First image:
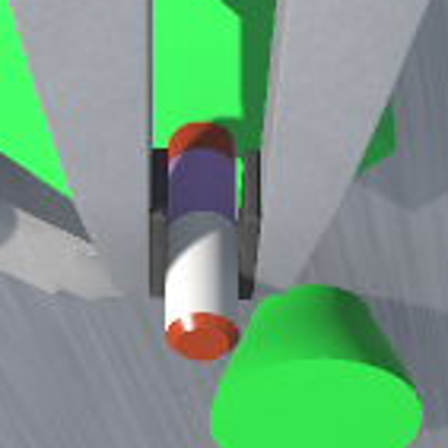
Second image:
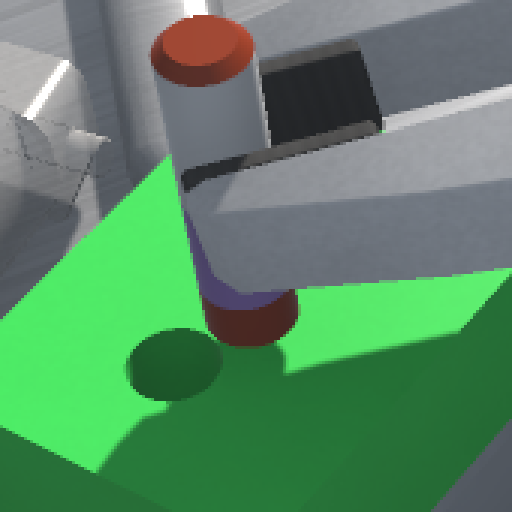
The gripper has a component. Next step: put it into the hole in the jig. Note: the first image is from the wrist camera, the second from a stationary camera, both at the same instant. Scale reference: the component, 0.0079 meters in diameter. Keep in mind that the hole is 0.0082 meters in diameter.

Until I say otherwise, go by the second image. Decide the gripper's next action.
Shift the component 7.3 mm left and 0.8 mm to the near side. Then push it straight in.
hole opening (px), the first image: (210, 171)
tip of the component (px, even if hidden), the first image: (202, 139)
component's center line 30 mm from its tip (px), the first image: (202, 337)
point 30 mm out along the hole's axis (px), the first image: (209, 368)
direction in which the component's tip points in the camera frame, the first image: [-0.01, -0.83, 0.55]
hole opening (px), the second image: (174, 364)
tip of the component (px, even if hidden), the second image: (253, 322)
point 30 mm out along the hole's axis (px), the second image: (100, 97)
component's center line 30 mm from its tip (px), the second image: (201, 50)
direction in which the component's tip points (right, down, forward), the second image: [0.01, 0.59, 0.81]
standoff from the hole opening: 1.9 mm
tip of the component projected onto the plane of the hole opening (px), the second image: (257, 337)
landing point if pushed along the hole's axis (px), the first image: (202, 128)
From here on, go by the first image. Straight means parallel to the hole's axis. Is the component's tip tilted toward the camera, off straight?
No.
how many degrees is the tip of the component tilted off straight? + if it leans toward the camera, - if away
-2°
